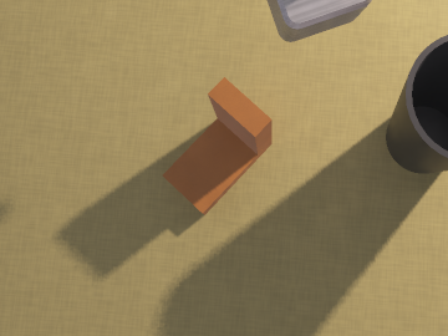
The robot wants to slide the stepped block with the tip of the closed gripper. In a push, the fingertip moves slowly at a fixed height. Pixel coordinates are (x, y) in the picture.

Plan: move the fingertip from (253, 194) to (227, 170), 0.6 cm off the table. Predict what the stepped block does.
It slides, and turns clockwise by about 20° (seen from above).
